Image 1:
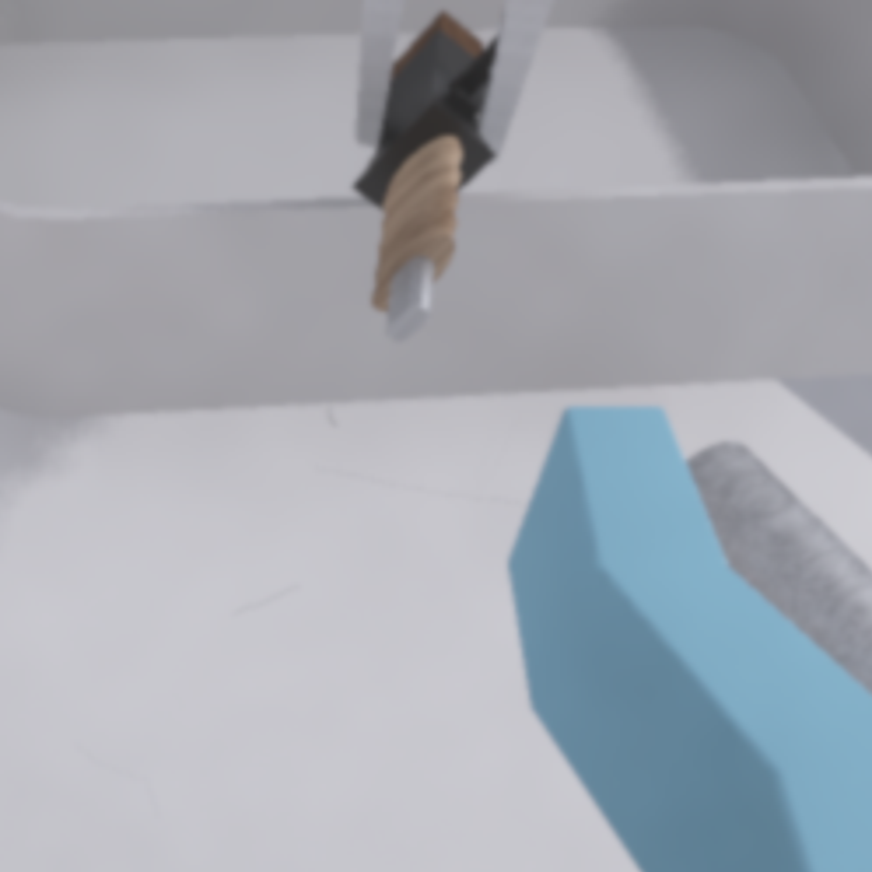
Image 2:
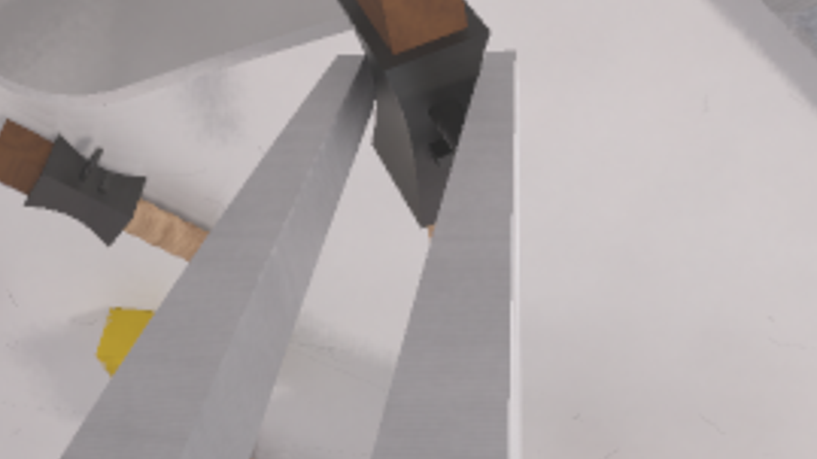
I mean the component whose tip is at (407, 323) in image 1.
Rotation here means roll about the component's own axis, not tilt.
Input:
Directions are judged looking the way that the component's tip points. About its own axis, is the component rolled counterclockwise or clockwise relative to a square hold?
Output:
counterclockwise

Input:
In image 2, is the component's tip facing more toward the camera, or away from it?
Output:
away
